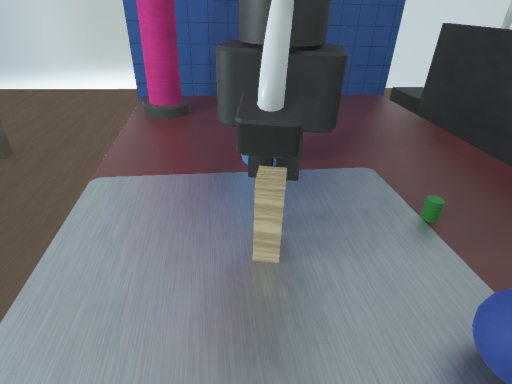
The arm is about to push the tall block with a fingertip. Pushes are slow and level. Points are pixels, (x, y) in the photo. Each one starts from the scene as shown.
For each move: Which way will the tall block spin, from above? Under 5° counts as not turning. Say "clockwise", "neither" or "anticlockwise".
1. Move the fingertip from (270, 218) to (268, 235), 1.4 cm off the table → neither
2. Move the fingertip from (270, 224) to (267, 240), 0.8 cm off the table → neither
